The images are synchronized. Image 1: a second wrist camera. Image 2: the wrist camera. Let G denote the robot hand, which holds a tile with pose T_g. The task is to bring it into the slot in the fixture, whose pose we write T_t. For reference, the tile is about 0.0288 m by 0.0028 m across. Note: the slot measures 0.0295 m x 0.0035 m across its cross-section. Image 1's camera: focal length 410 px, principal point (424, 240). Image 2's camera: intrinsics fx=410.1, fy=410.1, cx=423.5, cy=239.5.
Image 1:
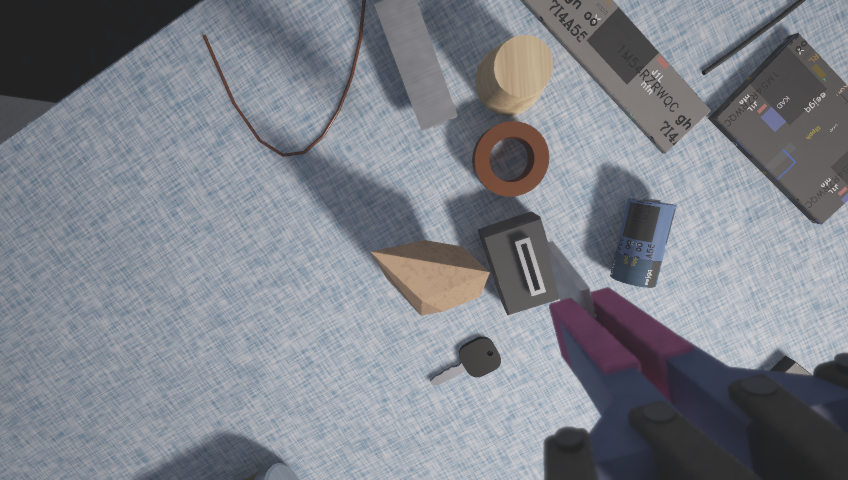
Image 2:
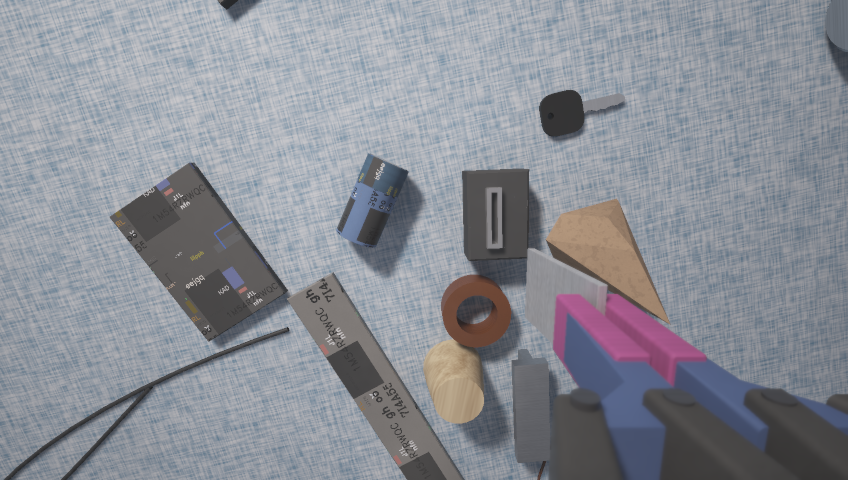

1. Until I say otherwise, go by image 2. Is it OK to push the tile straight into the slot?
Not yet. Tilt the tile's tail end 6° left, pivoting on its leading end. Twist it 2° counterclockwise, as seen from its tail end. Move the tile 1 mm left and 17 mm up in the image. Then guide it straight in.
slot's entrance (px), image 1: (530, 267)
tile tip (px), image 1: (557, 274)
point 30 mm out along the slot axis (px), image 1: (544, 282)
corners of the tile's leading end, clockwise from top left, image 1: (545, 242), (552, 240), (568, 306), (561, 307)
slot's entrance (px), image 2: (494, 218)
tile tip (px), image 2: (529, 283)
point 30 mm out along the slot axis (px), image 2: (506, 226)
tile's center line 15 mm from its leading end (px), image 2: (544, 294)
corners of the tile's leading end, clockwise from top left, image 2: (527, 248), (534, 248), (531, 316), (524, 316)
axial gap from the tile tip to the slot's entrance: 70 mm
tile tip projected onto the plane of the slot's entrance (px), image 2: (495, 247)
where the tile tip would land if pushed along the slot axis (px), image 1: (521, 240)
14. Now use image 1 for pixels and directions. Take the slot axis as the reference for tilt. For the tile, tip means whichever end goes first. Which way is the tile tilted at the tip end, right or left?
Right
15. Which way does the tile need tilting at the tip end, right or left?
Left
